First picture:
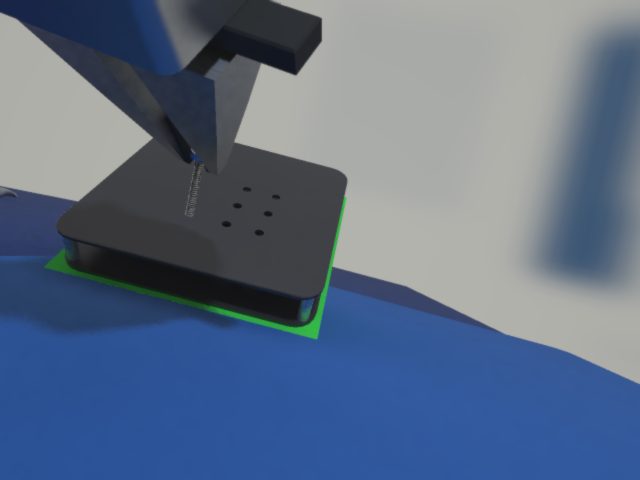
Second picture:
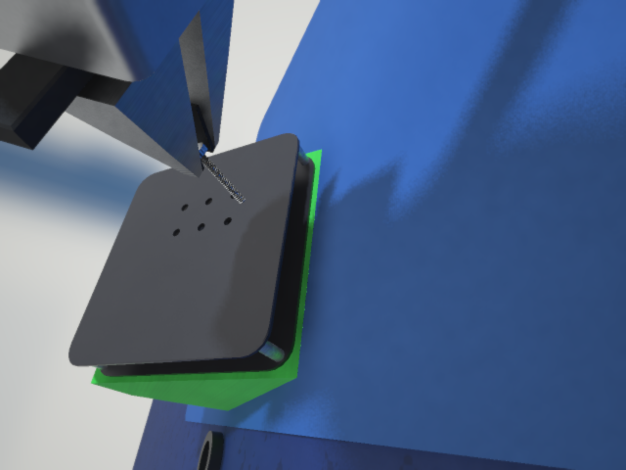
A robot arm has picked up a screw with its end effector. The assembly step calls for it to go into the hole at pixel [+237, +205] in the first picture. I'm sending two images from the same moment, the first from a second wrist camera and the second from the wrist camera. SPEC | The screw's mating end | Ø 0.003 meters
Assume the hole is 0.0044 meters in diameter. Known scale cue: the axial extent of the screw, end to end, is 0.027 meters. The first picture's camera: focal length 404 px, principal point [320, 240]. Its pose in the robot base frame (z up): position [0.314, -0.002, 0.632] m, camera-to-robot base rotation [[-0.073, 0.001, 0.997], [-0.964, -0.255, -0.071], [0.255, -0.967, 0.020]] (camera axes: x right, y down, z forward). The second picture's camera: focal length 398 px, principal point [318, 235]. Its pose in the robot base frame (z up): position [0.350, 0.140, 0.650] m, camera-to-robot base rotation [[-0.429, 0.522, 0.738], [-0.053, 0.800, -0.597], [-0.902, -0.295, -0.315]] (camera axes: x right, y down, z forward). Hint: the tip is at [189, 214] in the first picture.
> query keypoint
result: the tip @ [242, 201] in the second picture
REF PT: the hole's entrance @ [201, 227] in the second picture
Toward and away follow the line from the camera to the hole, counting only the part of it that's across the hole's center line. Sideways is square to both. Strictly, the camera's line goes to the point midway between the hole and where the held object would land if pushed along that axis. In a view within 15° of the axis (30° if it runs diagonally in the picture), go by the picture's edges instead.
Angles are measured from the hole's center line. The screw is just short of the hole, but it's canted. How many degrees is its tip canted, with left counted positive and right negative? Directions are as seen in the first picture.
+9°
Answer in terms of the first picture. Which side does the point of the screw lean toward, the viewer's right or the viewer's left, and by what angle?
The viewer's left, 9°
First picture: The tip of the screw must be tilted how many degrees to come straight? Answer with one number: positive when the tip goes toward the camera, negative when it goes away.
-3°
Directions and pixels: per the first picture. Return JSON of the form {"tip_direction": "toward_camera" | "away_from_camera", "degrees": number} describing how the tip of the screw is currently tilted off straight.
{"tip_direction": "toward_camera", "degrees": 3}
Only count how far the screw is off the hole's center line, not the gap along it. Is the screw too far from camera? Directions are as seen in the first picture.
No
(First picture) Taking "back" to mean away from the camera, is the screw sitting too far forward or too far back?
too far forward
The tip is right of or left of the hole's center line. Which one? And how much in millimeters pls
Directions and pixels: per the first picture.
Left, 20 mm
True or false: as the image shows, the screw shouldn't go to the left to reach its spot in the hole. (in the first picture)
True
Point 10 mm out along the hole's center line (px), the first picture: [238, 188]
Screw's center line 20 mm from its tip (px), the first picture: [197, 169]
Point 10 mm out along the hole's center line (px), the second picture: [187, 215]
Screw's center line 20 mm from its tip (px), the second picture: [208, 164]
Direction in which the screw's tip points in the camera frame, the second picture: [0.49, 0.61, 0.62]
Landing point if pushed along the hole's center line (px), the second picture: [266, 226]
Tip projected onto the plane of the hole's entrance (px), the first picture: [189, 250]
